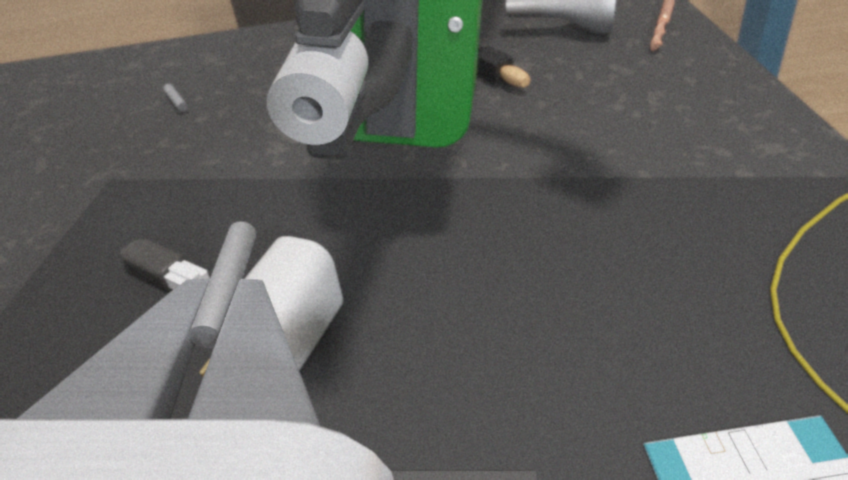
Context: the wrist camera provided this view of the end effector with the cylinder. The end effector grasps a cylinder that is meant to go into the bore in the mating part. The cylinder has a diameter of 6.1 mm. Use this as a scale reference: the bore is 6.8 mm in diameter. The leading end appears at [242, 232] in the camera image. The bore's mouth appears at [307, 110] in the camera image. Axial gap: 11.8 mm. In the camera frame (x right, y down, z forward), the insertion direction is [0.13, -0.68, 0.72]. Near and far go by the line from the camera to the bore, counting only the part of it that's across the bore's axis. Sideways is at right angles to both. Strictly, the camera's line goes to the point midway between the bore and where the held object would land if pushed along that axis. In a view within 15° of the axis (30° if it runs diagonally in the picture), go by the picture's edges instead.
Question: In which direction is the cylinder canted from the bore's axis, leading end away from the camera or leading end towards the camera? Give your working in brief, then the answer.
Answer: Leading end at [242, 232]
30 mm back along its center line: [210, 324]
If it were straight, that would be at [194, 333]
The difference has a component of 13.0 px towards the camera
At about 2.94 px/mm, that's 13.0 / 2.94 = 4.4 mm
Its tail end leans asin(4.4 / 30) = 8° that way, so its leading end points away from the camera
Answer: Away
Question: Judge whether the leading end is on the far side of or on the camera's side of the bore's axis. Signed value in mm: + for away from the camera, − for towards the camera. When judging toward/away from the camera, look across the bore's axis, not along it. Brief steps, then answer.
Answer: Leading end at [242, 232], bore at [307, 110]
Gap along the axis ≈ 11.8 mm
Pushed straight in, it lands at [258, 200]
Its miss has a component of 101.8 px away from the camera
Scale that way ≈ 3.32 px/mm
Offset = 101.8 / 3.32 = 30.7 mm
Answer: +30.7
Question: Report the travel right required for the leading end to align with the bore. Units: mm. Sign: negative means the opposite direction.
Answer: +1.4
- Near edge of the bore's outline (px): [313, 98]
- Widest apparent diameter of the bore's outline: 33 px
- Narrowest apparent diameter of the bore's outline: 26 px
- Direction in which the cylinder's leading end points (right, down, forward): [0.00, -0.61, 0.80]
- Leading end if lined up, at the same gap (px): [292, 141]
